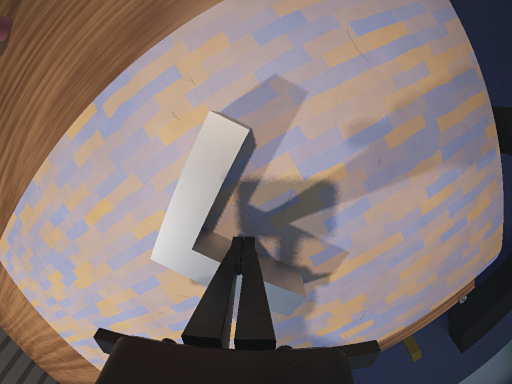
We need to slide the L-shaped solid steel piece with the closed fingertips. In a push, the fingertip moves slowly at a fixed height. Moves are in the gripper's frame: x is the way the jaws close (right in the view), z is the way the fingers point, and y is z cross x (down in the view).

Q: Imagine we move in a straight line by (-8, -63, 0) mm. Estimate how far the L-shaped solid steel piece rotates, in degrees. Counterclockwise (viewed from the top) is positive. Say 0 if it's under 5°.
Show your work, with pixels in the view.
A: The push goes from (243, 242) to (225, 136).
In the view, it goes mostly up.
The center of mass is at (220, 233).
The push's line passes right of the center of mass.
Pushing up, right of the center of mass, turns it counterclockwise.
Answer: 13

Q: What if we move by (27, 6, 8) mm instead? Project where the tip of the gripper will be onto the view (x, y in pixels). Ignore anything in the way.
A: (287, 243)

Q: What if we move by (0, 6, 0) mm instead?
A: (244, 250)
